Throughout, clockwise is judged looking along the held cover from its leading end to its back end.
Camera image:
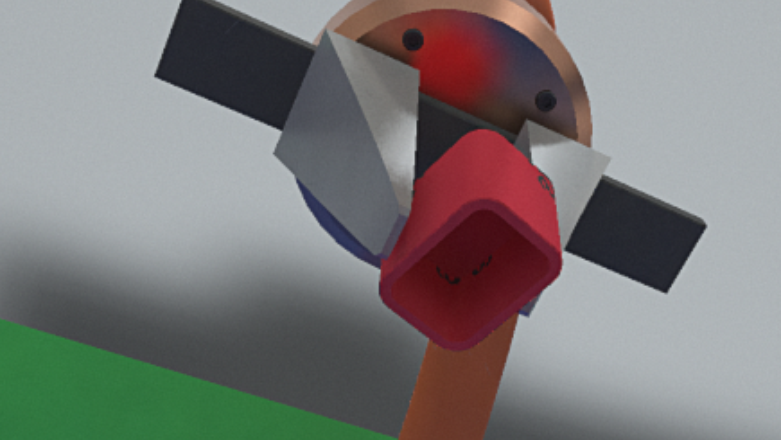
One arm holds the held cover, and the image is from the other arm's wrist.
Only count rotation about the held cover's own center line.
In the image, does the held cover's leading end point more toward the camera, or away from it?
Toward
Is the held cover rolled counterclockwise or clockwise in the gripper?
Clockwise
